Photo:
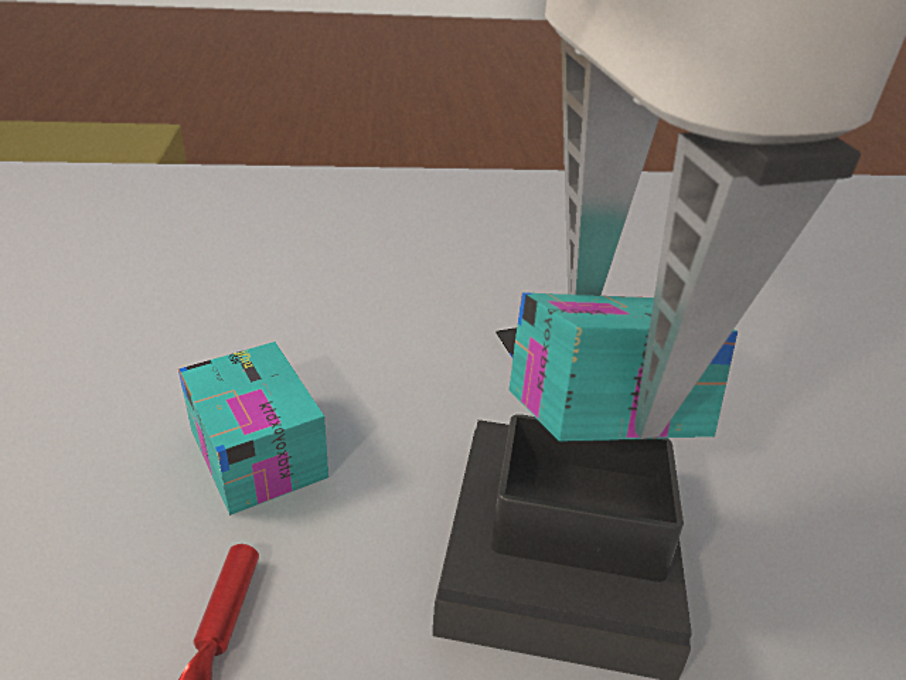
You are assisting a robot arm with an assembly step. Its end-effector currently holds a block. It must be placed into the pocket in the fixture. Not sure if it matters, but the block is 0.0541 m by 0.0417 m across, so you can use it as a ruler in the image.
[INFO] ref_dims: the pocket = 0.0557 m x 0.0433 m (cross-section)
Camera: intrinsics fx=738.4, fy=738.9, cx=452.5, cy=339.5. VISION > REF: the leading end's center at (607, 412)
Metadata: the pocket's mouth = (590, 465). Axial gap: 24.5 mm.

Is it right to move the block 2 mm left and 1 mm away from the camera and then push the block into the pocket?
Not yet. Tilt the block's back end 2° right and 15° toward the camera, pivoting on its leading end. Roll it 25° clockwise, as seen from its back end. Then make that move, and push it straight in.
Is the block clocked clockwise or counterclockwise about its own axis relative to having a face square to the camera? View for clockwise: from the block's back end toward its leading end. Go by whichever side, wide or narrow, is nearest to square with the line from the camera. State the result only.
Counterclockwise
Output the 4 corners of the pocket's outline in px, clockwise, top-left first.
(516, 416), (666, 440), (677, 523), (504, 494)
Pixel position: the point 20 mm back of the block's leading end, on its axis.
(617, 355)
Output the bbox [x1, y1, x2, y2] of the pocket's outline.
[504, 416, 677, 523]
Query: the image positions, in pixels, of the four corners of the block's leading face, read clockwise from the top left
(508, 390), (645, 390), (714, 437), (559, 441)
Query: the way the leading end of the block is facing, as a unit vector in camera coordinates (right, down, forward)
[-0.10, 0.96, 0.27]
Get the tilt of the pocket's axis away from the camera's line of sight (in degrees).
51
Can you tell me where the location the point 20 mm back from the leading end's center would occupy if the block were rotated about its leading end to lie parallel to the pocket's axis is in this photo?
(618, 362)
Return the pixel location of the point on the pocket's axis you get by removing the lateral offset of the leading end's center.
(602, 409)
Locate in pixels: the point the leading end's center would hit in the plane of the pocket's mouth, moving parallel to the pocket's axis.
(594, 469)
